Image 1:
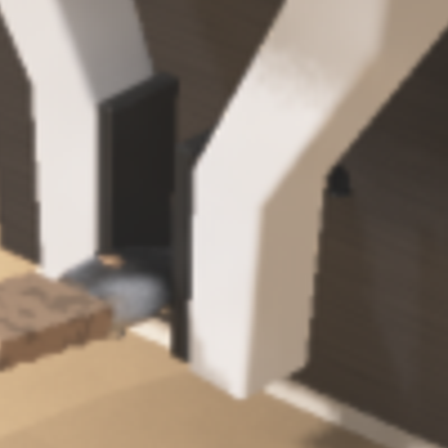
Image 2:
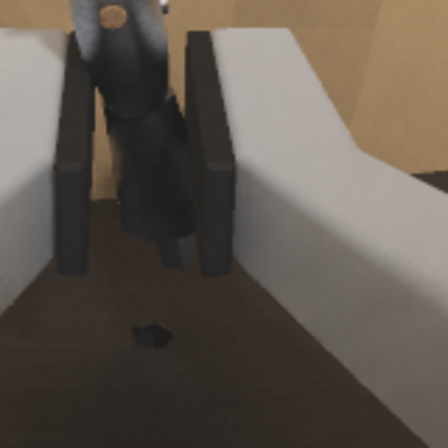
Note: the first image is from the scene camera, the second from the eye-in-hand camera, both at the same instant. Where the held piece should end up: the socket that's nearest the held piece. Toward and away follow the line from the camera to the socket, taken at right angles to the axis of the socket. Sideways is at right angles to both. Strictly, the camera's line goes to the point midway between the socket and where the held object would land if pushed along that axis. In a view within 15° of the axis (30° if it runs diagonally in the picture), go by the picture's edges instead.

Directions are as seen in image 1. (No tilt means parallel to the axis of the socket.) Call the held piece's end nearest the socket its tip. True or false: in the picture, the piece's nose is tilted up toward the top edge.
False
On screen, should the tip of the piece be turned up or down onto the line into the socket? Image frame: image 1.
up
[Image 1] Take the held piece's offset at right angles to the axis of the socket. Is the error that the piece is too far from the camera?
Yes
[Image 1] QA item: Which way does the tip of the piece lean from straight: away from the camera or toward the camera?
The tip leans 20° away from the camera.
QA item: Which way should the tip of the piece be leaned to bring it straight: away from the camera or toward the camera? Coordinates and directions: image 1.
The tip should be leaned 20° toward the camera.
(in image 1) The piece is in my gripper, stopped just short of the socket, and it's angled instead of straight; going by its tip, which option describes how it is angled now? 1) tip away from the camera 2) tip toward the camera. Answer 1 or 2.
1
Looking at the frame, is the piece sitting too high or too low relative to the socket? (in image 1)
Too low
